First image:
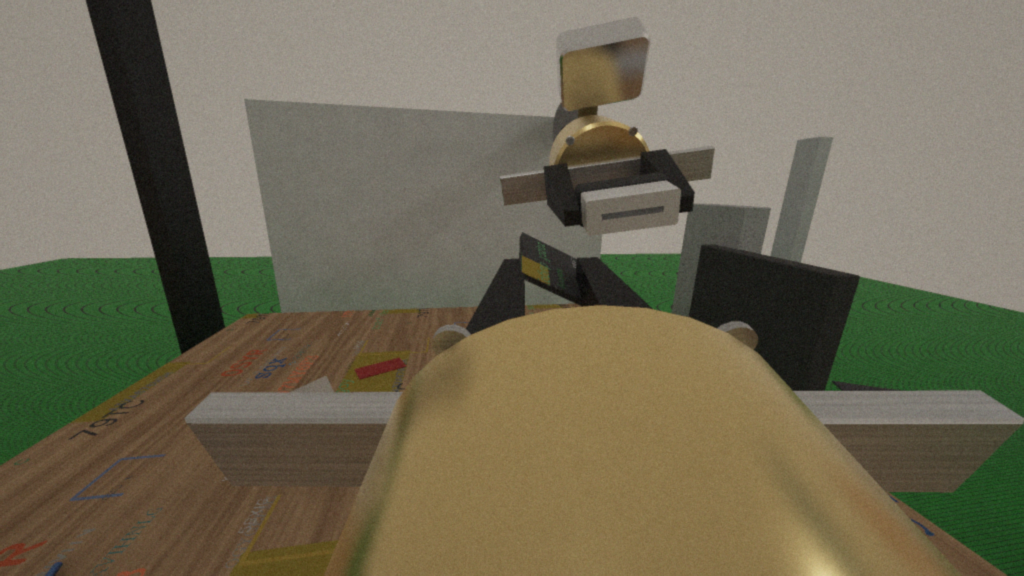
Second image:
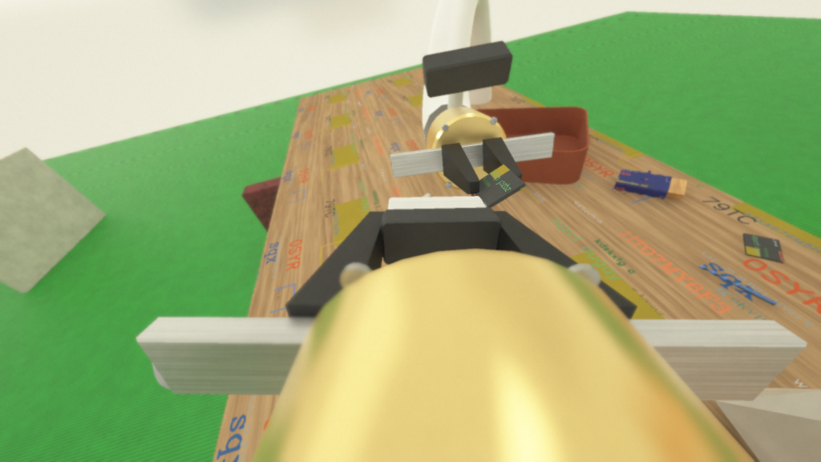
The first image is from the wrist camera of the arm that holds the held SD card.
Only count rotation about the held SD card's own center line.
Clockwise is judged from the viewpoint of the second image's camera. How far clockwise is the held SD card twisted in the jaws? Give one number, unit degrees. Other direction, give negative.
-29
